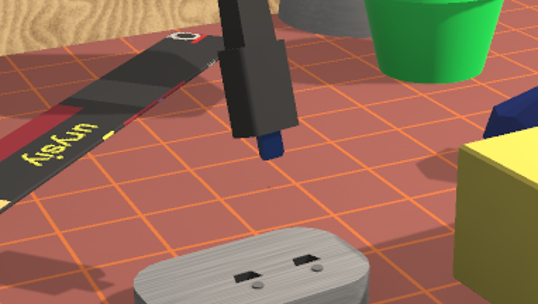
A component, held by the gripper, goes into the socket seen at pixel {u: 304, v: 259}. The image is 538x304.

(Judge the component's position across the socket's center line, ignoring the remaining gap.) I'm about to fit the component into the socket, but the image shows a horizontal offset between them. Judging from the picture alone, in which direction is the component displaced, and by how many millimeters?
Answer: Left, 5.3 mm.
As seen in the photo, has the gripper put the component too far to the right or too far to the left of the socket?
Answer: It has put it too far to the left.
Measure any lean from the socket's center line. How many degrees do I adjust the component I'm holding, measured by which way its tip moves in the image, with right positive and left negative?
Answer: -9.2°
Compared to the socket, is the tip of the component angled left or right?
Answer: Right.
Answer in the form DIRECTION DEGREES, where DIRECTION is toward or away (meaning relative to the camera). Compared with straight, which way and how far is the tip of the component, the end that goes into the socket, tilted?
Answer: toward 16.3
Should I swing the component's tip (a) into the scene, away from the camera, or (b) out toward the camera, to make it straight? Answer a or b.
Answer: a
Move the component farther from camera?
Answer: Yes
